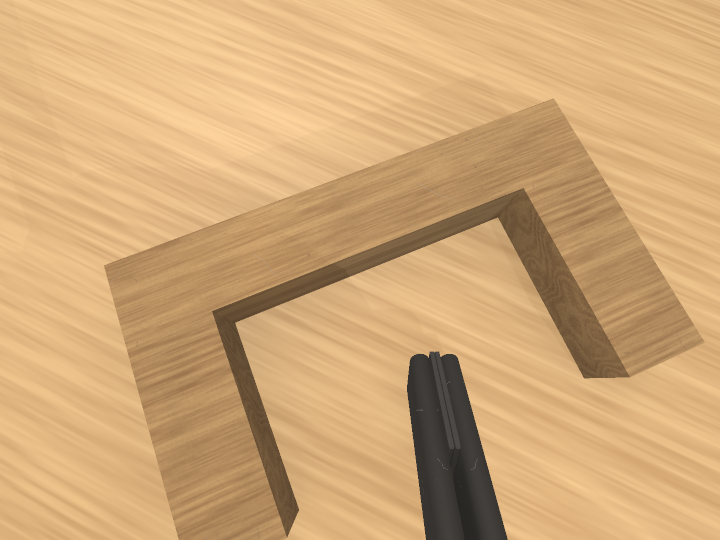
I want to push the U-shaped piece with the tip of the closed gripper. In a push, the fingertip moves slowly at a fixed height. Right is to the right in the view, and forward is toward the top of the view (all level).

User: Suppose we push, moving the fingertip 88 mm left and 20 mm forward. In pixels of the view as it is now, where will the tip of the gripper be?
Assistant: (150, 305)

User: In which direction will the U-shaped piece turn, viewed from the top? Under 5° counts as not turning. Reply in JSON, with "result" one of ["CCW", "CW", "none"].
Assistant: {"result": "CW"}

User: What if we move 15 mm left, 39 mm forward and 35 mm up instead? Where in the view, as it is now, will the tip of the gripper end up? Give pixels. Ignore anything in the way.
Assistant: (388, 207)
